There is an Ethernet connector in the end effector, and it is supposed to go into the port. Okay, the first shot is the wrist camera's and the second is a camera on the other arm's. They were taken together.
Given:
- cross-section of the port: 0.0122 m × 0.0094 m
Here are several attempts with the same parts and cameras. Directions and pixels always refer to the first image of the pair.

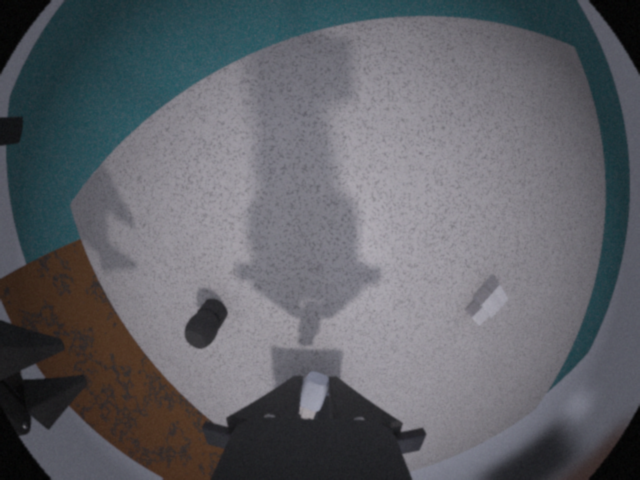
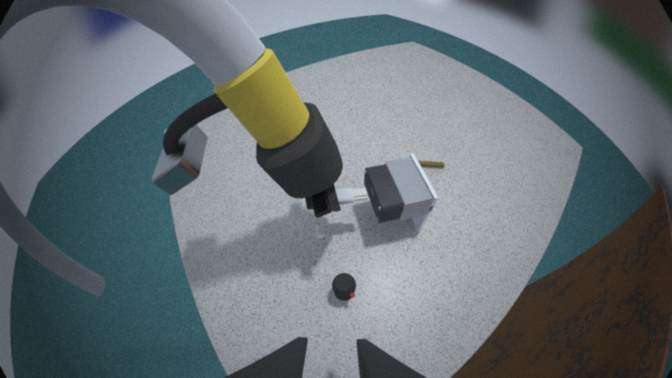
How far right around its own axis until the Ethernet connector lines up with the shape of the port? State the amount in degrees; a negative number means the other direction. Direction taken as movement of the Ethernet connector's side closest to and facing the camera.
+18

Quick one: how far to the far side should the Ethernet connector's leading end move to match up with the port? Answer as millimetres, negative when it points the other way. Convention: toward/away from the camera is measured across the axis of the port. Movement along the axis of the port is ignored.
+0.8

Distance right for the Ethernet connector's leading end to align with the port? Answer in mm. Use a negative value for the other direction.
+2.1

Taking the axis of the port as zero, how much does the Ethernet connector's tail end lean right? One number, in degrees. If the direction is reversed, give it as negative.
+9
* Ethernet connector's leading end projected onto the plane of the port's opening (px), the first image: (307, 417)

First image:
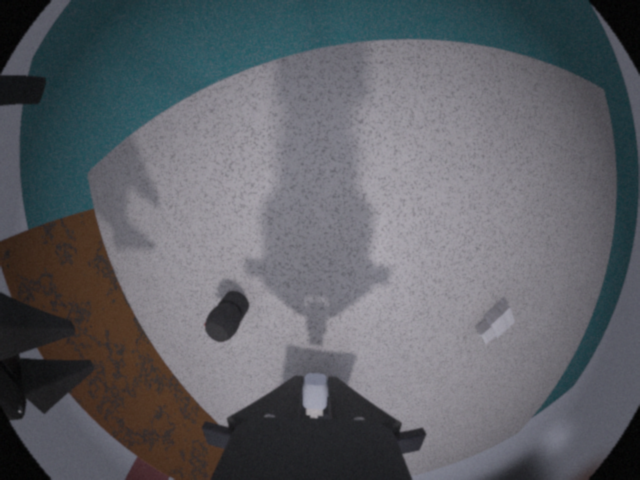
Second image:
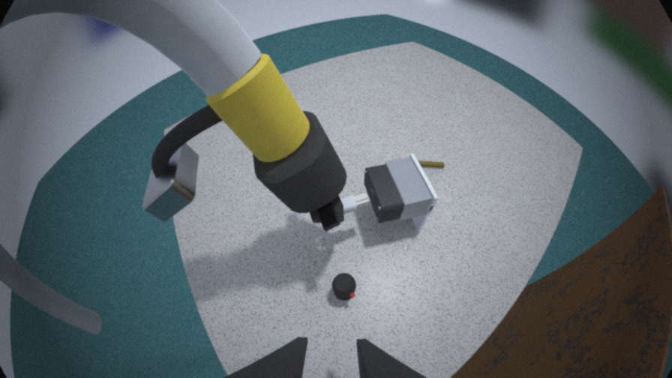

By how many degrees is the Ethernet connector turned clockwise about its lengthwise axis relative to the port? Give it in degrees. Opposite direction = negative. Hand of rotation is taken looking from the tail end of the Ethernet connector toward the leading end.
0

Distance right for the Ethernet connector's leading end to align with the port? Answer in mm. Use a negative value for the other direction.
+7.5

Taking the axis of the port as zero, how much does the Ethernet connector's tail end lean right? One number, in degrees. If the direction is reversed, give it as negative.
-7
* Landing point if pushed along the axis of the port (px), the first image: (313, 416)
